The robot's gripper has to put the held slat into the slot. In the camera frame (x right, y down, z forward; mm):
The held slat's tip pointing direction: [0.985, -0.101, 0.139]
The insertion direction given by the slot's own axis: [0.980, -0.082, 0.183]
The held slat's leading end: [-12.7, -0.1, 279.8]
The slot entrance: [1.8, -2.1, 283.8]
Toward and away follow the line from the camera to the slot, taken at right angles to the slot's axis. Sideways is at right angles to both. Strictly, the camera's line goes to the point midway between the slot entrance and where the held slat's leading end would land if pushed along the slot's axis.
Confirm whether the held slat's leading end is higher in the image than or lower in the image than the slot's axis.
Lower
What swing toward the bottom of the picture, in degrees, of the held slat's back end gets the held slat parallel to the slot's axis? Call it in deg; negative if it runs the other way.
-1.1
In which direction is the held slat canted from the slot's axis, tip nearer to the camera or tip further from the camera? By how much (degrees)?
2.6 degrees nearer
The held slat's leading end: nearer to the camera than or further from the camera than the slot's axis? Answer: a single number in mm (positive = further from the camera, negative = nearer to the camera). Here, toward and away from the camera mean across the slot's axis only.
-1.3
